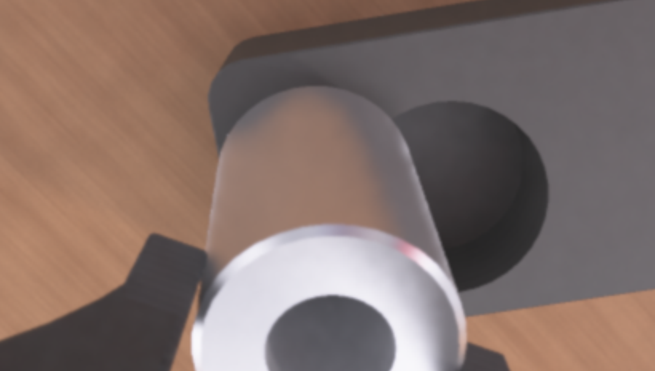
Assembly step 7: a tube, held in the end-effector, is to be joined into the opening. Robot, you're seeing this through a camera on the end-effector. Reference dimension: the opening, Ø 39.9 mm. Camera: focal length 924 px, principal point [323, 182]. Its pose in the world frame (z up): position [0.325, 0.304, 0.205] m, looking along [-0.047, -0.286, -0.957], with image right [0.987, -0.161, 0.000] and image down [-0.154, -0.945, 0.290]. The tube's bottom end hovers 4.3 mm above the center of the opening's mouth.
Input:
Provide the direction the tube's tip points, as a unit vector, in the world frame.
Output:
[-0.02, 0.13, -0.99]

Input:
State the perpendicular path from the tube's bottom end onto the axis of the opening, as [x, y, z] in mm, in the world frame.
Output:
[24.9, -9.8, 0.0]

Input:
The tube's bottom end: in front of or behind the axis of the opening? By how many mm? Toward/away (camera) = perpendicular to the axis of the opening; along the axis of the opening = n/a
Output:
10.9 mm in front

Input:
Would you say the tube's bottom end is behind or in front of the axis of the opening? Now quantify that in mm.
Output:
10.9 mm in front

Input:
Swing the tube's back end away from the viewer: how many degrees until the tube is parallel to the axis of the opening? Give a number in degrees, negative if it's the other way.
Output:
-8

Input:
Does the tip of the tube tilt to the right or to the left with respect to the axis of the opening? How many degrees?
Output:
1° left
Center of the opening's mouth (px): [447, 200]
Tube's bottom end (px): [314, 179]
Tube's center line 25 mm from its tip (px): [320, 239]
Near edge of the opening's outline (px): [429, 103]
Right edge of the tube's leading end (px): [410, 158]
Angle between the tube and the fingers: 8°
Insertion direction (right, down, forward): [0.00, -0.29, 0.96]
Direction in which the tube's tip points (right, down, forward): [-0.05, -0.41, 0.91]
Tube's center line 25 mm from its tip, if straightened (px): [313, 222]
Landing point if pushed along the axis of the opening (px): [315, 172]
